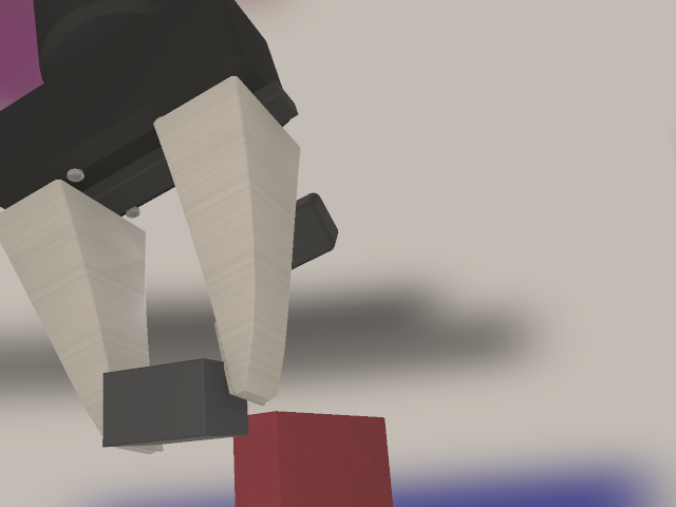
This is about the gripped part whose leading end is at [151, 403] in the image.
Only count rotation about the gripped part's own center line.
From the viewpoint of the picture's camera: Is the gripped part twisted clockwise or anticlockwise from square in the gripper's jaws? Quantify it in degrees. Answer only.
16° clockwise
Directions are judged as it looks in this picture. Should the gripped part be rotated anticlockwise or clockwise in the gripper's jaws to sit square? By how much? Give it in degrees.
16° anticlockwise
